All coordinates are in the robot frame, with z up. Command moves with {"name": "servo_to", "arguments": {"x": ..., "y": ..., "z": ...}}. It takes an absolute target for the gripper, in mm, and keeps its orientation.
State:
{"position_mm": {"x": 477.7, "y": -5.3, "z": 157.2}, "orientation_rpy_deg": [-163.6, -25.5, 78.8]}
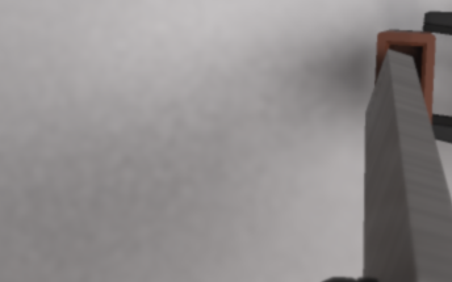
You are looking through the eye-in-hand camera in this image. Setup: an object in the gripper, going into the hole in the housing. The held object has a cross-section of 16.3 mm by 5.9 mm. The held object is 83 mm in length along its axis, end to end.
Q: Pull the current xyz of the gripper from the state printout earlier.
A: {"x": 477.7, "y": -5.3, "z": 157.2}
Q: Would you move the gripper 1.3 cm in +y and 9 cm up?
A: {"name": "servo_to", "arguments": {"x": 477.7, "y": 7.7, "z": 247.2}}
